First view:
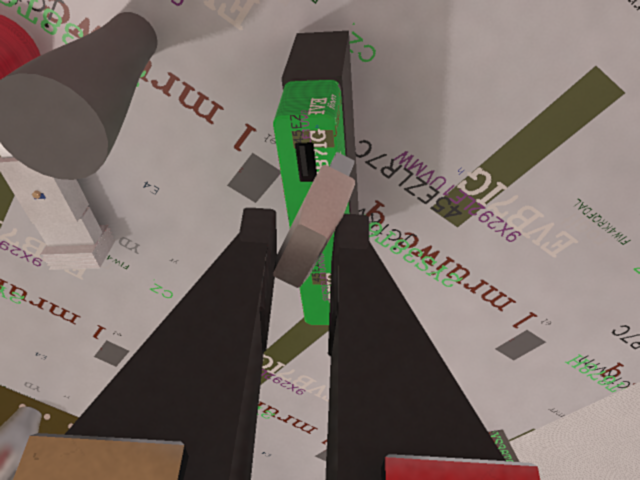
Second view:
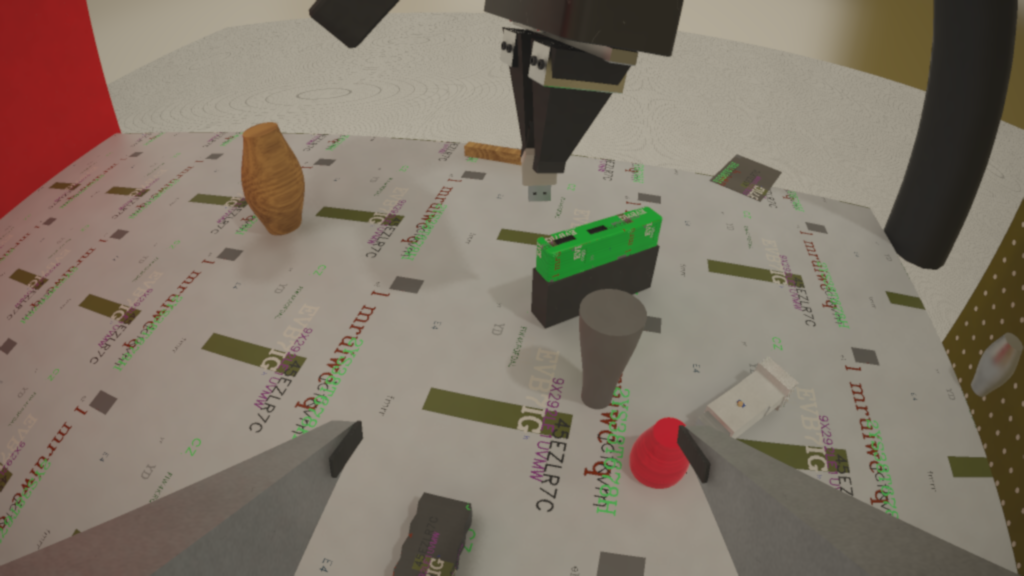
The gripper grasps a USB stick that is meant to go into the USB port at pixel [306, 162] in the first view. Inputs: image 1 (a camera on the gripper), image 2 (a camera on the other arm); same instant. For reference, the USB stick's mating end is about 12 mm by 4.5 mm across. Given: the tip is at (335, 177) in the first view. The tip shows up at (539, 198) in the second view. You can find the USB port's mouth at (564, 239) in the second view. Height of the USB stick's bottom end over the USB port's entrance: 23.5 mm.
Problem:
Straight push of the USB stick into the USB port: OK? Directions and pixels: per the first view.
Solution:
Not yet. Tilt the USB stick's rear end 9° right and 5° away from the camera, pivoting on its tip. Twist it 27° counterclockwise, as seen from its rear end. Shift the USB stick 7.4 mm left and 13.4 mm away from the camera. Then slide it straight in.

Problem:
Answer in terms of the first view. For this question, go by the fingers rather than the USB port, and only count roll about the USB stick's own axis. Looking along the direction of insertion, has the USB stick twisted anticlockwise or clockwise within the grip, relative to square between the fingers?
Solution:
clockwise

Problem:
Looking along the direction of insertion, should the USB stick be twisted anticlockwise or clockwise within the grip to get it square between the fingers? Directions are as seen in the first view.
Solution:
anticlockwise

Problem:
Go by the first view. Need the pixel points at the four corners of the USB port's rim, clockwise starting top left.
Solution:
(294, 142), (313, 142), (318, 181), (299, 182)

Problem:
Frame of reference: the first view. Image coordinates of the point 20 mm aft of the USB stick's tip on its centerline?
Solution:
(313, 225)

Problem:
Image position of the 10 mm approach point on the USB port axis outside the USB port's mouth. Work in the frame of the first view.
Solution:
(302, 184)

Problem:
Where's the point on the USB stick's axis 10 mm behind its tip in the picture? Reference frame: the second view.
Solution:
(539, 184)

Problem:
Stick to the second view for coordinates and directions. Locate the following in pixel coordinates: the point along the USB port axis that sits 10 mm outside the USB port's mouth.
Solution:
(566, 224)

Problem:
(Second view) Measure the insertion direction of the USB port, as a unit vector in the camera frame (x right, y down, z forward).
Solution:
[-0.01, 0.77, 0.64]

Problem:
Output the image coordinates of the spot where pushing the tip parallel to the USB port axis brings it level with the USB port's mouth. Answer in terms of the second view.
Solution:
(537, 235)

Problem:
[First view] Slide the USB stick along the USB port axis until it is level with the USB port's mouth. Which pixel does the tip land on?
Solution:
(342, 124)

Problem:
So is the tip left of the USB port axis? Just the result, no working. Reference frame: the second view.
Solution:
yes

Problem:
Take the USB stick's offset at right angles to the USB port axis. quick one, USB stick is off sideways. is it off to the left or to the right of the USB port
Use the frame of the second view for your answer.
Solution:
to the left
